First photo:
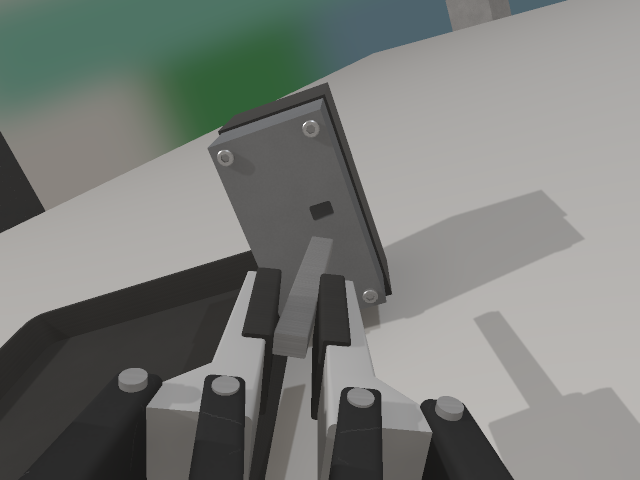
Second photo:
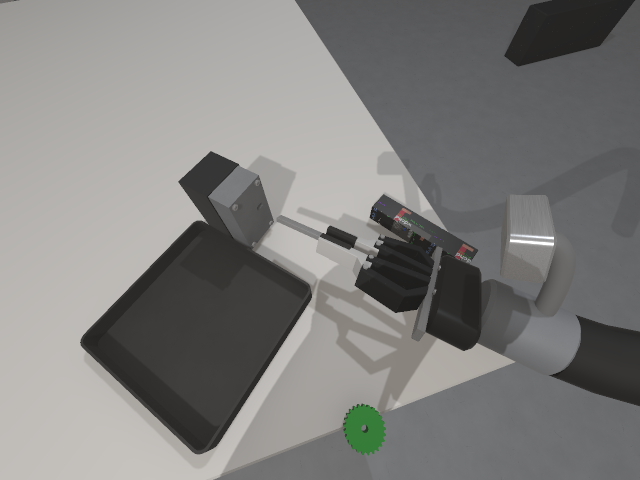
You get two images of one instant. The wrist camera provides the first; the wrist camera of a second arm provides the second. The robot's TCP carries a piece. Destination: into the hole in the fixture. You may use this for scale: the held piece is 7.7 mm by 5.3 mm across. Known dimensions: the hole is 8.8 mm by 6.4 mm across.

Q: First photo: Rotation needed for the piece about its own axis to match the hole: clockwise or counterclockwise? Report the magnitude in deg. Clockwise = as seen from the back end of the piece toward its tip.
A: 26° counterclockwise
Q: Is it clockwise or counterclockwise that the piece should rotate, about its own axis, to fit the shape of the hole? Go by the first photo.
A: Counterclockwise
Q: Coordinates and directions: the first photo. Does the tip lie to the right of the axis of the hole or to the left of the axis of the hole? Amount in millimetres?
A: 1.4 mm right
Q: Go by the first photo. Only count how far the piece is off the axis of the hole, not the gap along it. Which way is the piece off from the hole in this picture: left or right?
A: right
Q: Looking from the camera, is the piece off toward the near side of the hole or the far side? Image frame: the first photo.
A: Far side
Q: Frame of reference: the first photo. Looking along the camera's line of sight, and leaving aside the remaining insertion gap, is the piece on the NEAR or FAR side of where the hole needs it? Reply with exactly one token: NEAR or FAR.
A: FAR
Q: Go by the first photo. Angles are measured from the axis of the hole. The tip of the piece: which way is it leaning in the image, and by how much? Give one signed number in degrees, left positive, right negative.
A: -4°
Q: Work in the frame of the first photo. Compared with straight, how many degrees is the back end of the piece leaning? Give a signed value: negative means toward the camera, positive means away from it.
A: -6°
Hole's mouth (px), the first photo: [321, 210]
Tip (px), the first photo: [321, 244]
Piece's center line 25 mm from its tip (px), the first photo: [314, 267]
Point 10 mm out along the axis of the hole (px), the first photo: [320, 219]
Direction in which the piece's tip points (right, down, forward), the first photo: [0.10, -0.28, 0.96]
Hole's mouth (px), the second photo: [259, 206]
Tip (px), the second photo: [278, 218]
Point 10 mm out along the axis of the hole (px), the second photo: [267, 210]
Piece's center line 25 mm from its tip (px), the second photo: [297, 226]
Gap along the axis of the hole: 25.1 mm
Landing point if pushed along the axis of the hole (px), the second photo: [260, 208]
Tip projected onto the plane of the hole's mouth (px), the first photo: [324, 219]
